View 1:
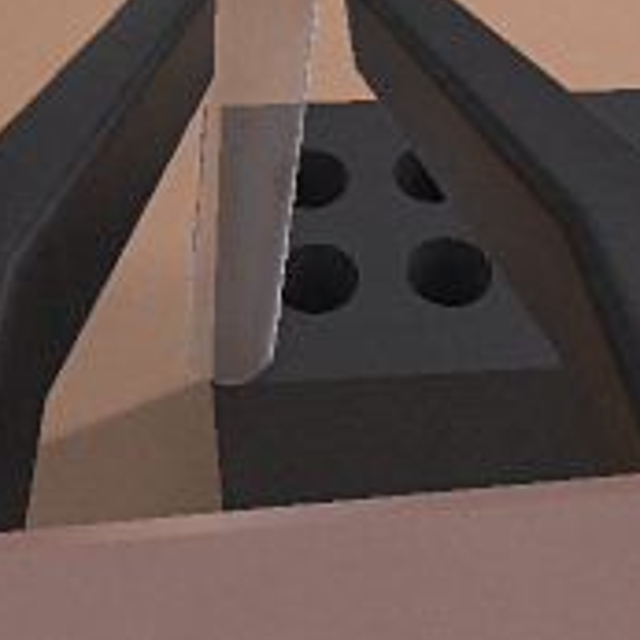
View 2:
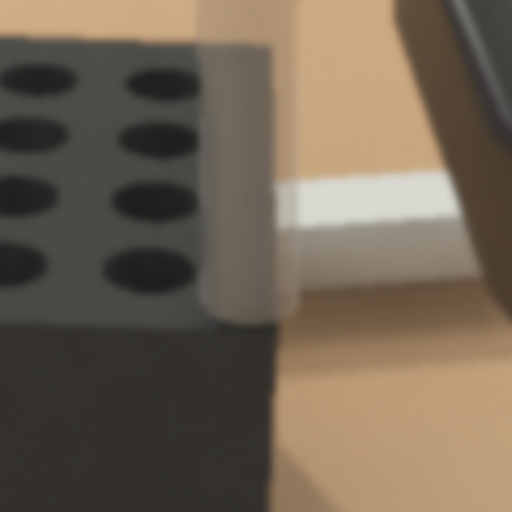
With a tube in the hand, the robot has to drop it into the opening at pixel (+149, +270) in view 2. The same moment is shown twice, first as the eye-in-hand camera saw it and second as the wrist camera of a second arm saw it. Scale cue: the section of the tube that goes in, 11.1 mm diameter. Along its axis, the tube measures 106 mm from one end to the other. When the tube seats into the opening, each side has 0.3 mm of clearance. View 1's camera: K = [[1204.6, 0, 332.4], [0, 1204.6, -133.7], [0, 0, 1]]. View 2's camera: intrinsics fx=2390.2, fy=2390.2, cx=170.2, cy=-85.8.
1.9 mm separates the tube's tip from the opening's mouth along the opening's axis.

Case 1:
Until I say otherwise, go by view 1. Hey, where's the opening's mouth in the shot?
(315, 277)

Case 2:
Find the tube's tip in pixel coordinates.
(229, 350)

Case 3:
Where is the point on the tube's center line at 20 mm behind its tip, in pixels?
(241, 232)

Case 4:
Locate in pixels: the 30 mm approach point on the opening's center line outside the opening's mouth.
(312, 109)

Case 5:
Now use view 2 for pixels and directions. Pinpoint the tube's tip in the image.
(250, 307)

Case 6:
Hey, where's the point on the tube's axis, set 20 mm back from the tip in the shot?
(249, 143)

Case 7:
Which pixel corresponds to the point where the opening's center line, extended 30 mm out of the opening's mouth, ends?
(156, 42)

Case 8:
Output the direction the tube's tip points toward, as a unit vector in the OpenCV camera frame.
[0.02, 0.97, 0.24]

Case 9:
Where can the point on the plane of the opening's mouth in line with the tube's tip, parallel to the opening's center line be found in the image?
(250, 321)

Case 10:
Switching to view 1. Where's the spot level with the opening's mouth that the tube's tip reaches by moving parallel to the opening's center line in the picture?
(229, 360)

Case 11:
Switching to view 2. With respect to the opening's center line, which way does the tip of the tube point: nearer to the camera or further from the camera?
Nearer

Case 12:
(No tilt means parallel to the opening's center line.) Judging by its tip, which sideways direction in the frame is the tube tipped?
Right

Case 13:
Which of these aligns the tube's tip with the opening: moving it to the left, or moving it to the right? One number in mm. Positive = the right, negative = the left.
-12.1

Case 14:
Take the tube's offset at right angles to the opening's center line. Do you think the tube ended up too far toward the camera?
Yes
